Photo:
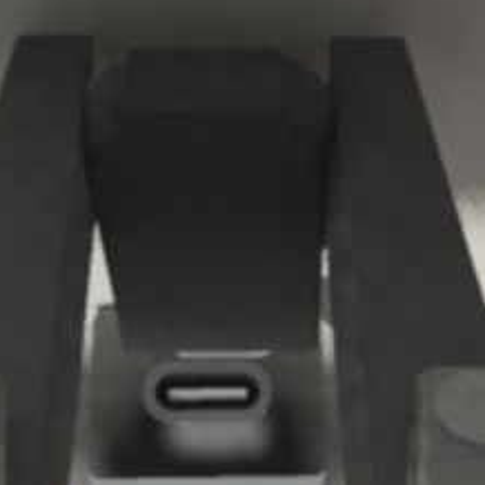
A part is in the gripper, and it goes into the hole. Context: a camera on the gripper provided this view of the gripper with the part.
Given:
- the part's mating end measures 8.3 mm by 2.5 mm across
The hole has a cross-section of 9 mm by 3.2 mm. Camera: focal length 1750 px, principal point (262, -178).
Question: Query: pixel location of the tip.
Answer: (223, 342)

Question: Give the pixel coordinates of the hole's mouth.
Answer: (207, 391)

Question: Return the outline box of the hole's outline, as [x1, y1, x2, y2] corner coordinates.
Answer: [155, 372, 259, 411]

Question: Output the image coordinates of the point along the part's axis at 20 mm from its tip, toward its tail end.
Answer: (216, 249)

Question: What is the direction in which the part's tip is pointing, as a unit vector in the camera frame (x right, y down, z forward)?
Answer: [0.01, 0.57, 0.82]

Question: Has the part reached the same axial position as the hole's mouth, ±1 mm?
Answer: No

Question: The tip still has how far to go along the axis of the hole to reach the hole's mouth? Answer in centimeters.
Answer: 1.1 cm

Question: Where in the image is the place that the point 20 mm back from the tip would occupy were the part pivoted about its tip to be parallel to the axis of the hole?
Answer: (226, 258)

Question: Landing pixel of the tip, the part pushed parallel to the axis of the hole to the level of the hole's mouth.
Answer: (222, 380)

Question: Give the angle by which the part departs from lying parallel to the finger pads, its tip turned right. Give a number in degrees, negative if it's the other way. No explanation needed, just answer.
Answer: 2.0

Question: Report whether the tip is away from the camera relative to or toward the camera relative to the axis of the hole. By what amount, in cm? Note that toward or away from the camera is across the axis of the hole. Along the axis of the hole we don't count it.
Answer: 0.1 cm away

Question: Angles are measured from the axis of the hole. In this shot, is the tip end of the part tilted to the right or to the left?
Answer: It's tilted to the right.

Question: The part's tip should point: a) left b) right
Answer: a

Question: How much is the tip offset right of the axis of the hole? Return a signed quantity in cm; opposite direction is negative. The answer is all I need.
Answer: 0.1

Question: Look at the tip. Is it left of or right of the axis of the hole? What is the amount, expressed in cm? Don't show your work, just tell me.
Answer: 0.1 cm right

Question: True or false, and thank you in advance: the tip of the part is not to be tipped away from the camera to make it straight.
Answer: False

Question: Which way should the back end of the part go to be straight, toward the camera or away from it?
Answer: Toward the camera, by 1.8°.

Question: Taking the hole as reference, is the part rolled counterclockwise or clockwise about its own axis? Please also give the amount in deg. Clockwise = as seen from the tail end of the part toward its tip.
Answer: 0.7° clockwise
